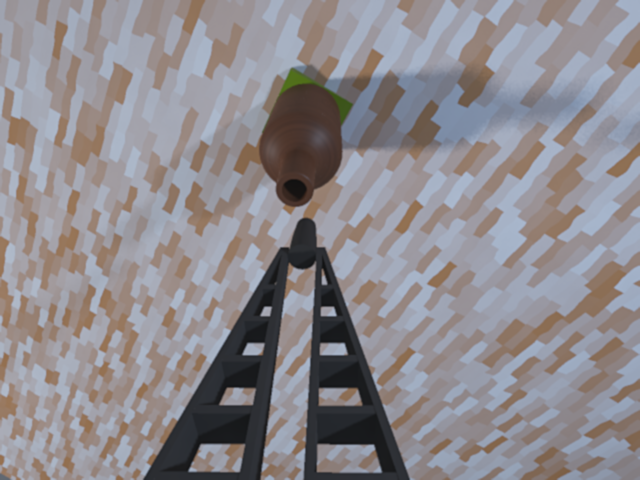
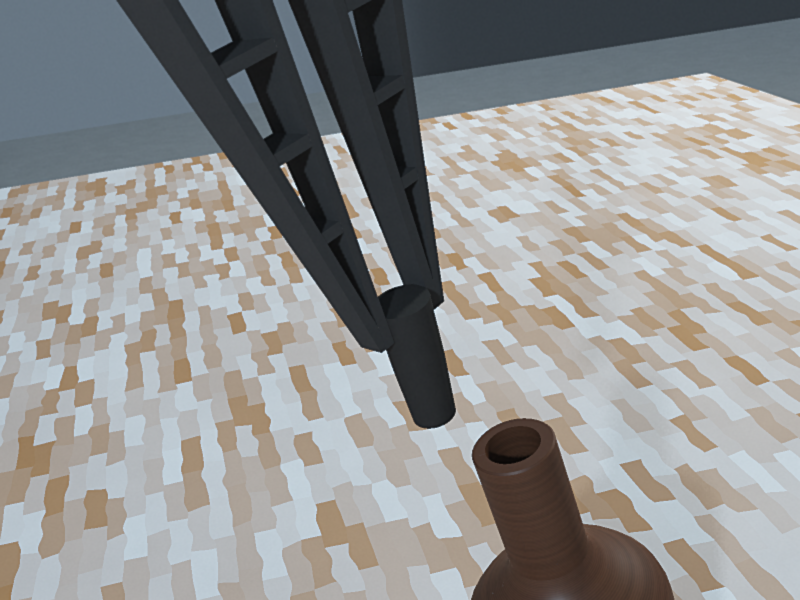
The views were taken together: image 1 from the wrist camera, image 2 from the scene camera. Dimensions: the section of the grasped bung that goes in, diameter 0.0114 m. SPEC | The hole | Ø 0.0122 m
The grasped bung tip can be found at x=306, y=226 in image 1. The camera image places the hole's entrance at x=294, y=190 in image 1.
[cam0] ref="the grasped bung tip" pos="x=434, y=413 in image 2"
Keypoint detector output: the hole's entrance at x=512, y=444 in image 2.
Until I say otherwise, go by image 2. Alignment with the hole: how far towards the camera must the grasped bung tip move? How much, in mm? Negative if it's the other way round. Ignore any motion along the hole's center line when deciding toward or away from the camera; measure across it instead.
9.0
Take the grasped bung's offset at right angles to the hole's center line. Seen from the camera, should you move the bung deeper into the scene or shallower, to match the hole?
Shallower
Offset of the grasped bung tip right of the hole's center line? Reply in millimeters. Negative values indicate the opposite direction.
-13.5
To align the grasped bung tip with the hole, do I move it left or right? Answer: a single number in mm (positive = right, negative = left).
13.5
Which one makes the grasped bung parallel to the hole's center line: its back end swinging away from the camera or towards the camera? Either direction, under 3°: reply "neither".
away
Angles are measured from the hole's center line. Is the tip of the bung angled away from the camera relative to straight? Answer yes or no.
yes
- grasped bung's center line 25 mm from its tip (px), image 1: x=302, y=251
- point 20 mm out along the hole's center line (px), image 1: x=291, y=210
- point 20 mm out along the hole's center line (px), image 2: x=486, y=369
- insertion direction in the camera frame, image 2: [0.31, 0.84, 0.45]
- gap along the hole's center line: 8.0 mm
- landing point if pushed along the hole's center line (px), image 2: x=445, y=442
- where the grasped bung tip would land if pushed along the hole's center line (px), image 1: x=307, y=218
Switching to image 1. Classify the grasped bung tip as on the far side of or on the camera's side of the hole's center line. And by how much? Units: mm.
far side, 14.3 mm
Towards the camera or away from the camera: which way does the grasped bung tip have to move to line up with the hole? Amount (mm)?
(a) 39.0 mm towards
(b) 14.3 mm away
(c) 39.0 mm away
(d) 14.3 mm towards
d
